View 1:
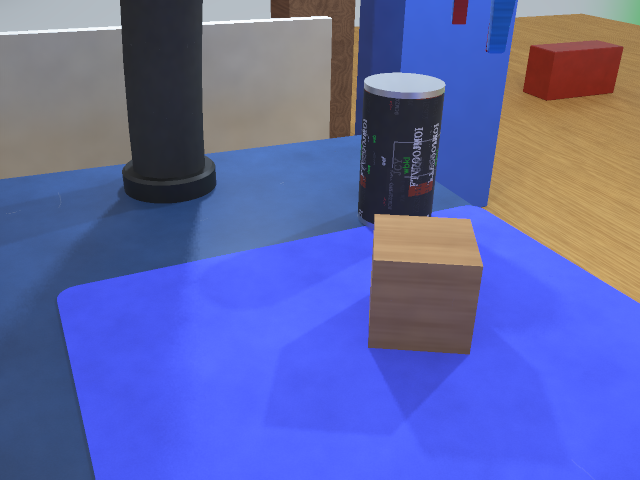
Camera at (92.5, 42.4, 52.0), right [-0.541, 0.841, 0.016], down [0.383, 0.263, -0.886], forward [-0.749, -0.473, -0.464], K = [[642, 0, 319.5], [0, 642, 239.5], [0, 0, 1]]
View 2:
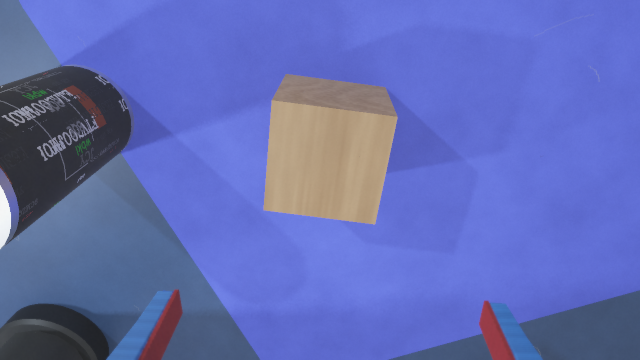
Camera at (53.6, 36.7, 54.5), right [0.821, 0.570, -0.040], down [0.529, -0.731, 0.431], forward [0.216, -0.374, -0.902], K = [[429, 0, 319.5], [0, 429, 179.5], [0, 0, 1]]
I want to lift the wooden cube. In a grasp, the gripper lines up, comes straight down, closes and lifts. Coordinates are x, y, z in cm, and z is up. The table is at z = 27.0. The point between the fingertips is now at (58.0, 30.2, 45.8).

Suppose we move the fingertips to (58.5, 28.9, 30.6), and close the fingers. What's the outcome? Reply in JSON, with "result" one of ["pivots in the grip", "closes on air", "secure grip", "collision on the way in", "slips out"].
{"result": "secure grip"}

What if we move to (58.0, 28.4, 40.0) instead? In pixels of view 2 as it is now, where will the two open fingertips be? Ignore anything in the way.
(208, 230) and (404, 237)

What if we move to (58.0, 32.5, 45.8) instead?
(222, 243) and (547, 254)
